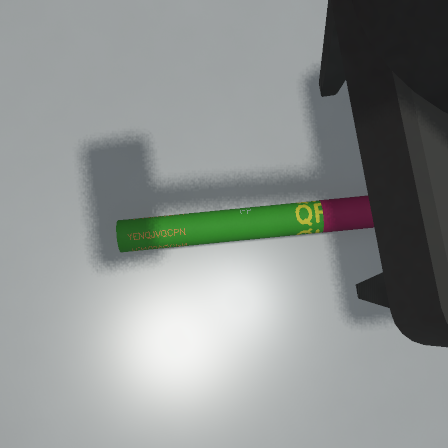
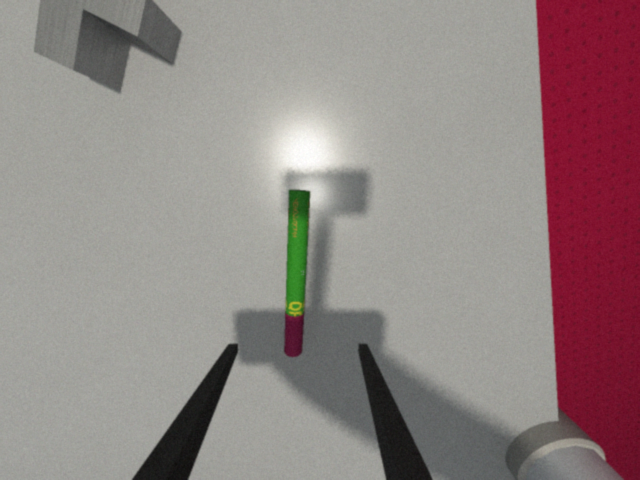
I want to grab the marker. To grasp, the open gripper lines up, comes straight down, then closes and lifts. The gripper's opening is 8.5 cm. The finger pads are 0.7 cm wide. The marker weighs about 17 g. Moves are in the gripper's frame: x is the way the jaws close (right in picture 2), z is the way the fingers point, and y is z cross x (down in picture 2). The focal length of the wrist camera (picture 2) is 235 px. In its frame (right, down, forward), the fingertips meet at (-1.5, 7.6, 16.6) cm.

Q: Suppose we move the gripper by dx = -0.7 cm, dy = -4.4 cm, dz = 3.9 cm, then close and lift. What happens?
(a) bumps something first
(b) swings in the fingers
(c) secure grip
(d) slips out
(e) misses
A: c

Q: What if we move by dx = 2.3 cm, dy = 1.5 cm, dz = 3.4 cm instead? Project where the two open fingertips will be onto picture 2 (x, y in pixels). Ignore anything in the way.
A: (278, 333) and (376, 334)

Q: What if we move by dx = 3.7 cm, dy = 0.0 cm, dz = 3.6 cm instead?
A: (295, 317) and (394, 317)

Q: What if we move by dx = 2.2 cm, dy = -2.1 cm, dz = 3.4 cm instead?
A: (276, 295) and (379, 296)
